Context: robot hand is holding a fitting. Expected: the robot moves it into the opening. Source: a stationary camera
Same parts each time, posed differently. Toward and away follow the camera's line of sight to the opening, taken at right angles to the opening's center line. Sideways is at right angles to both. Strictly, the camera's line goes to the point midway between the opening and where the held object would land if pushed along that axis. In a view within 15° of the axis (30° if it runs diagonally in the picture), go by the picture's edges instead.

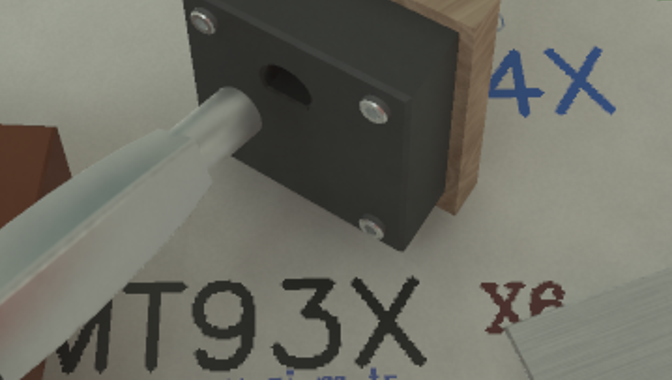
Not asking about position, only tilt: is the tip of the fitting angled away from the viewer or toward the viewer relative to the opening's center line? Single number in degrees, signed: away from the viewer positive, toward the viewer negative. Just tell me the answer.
+5
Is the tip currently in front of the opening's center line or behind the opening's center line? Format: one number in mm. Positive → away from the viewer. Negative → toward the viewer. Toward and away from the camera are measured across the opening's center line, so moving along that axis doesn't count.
-2.7
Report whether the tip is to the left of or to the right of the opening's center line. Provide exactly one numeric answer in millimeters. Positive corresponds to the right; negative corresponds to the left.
-3.2
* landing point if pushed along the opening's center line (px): (275, 68)
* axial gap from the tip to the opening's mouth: 9.6 mm

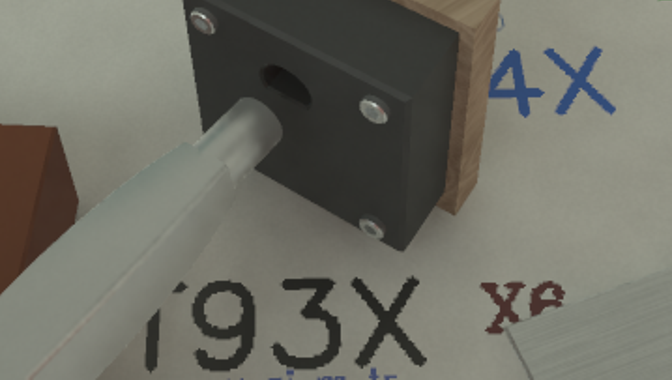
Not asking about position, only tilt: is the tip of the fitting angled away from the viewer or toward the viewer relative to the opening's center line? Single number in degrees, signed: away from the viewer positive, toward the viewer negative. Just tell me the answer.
+2
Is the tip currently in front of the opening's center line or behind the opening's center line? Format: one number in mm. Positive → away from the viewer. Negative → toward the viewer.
+0.1
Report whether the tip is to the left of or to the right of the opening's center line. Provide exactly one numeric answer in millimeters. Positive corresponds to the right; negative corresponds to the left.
0.0
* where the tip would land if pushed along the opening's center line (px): (285, 88)
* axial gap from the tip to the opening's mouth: 7.0 mm

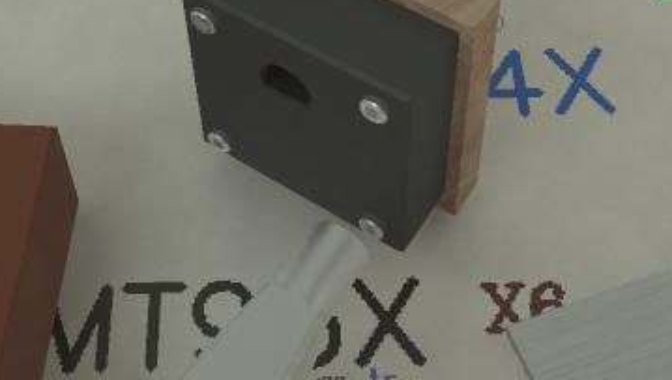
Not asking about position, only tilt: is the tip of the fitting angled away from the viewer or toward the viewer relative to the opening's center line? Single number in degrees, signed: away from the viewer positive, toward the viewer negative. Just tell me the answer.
+1
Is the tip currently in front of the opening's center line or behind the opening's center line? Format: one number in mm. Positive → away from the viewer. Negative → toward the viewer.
-8.7
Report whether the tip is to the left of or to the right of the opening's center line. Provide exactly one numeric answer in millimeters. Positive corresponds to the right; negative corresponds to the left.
+21.0
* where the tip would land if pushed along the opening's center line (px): (407, 149)
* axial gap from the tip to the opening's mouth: 18.9 mm

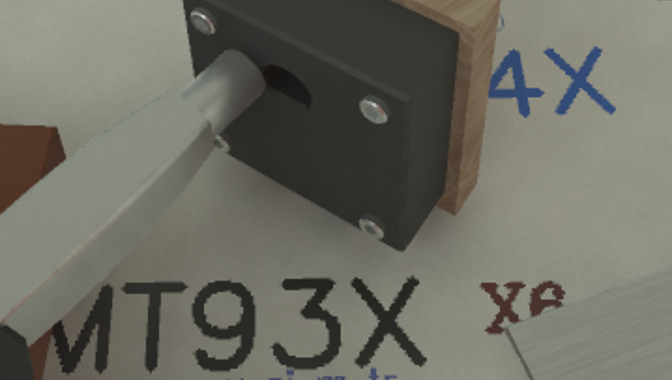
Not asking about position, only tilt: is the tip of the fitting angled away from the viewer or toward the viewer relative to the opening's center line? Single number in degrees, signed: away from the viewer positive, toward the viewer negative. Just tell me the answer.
-3
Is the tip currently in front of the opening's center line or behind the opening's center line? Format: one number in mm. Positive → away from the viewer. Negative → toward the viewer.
+2.9
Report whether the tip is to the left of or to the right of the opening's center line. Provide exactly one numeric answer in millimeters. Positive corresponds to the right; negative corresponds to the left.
-6.8
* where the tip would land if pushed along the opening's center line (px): (248, 67)
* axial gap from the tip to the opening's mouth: 0.7 mm
